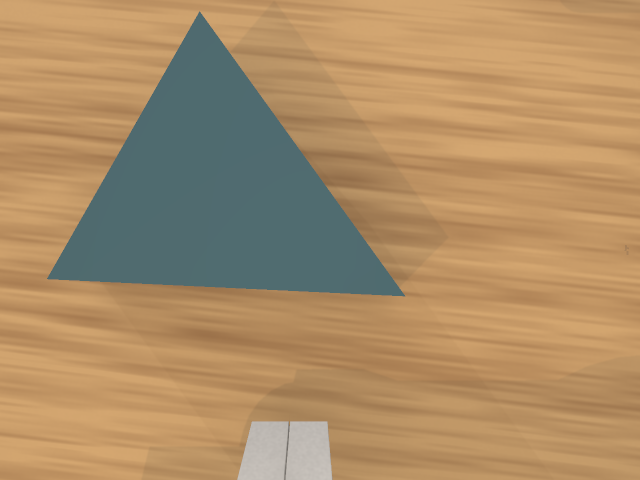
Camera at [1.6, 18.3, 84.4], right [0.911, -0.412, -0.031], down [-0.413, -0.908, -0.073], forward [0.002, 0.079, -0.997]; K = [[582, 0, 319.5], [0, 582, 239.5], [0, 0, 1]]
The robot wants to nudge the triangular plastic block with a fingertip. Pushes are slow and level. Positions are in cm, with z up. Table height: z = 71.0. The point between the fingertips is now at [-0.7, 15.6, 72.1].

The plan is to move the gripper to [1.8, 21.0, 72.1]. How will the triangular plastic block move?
It slides, and turns counterclockwise by about 40° (seen from above).
